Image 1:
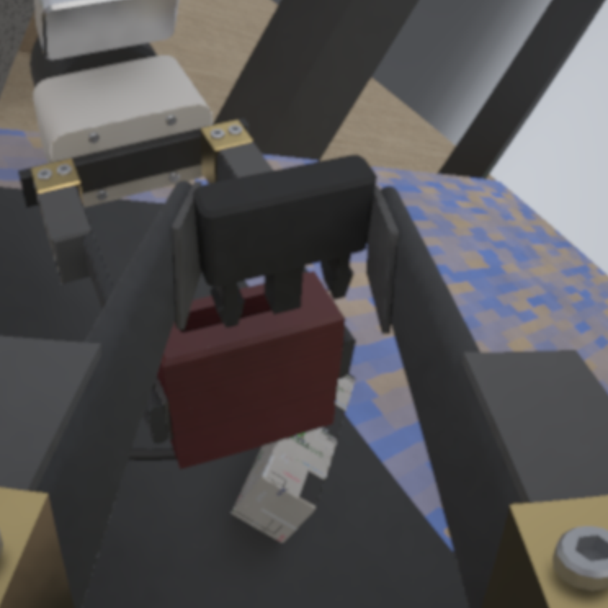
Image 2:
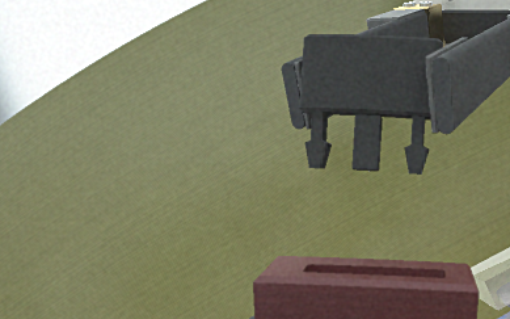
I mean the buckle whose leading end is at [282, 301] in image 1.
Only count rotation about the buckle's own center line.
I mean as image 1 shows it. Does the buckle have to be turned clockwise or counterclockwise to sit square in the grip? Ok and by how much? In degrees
21° clockwise

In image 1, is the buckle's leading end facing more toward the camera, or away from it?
away

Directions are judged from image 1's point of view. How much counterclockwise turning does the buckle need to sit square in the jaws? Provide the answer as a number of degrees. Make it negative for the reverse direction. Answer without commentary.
-21
